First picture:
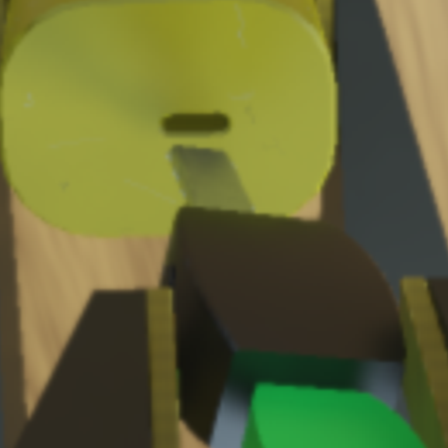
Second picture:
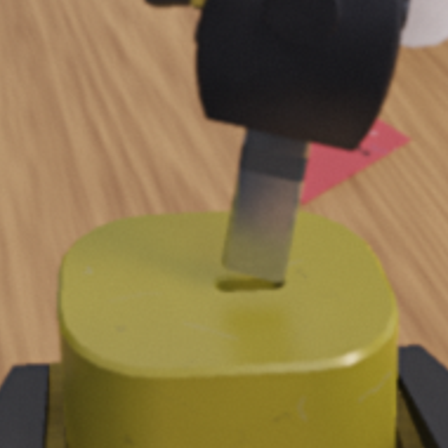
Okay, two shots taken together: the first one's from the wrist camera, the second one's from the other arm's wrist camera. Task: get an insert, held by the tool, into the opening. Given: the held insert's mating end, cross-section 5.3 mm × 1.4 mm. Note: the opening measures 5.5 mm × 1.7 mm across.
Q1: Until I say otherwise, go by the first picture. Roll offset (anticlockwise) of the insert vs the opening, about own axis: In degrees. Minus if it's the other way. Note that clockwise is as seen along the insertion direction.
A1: -15
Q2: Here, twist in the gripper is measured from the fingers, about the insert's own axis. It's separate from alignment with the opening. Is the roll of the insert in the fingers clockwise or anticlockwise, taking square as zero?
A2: Clockwise
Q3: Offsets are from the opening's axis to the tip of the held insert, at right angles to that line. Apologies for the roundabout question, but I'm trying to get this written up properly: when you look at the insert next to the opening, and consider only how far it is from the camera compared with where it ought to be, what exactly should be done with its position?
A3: Move it closer to the camera
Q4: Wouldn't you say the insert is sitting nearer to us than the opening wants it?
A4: No
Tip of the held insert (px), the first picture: [198, 155]
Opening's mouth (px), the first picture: [195, 124]
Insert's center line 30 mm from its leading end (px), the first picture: [309, 409]
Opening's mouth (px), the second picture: [249, 282]
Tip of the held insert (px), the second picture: [252, 271]
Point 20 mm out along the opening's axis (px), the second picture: [245, 62]
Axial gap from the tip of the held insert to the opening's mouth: 2.1 mm
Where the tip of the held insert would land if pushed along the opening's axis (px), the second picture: [253, 293]
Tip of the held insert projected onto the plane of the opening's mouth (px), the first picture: [196, 141]
